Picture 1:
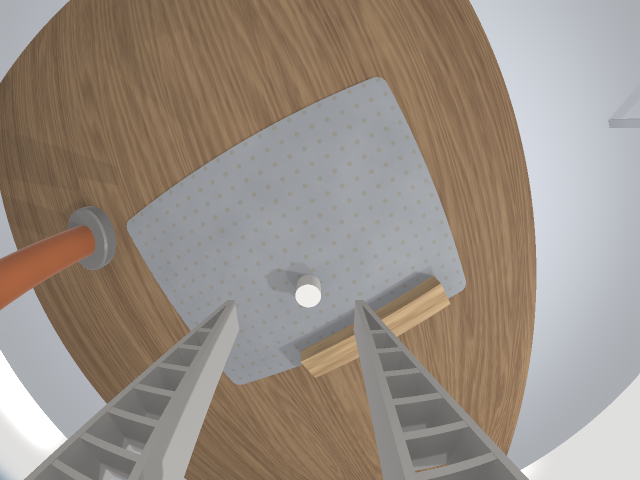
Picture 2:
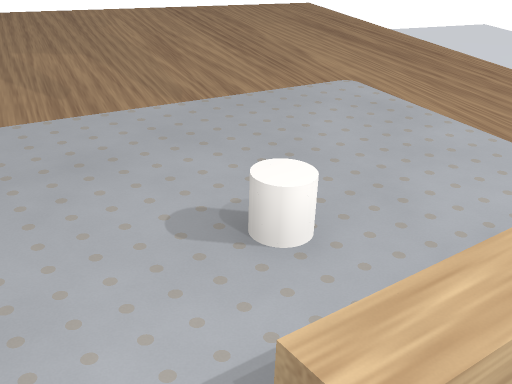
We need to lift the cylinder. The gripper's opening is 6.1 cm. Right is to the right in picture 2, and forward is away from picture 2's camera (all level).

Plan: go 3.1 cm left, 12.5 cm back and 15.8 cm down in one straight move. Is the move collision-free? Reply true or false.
true
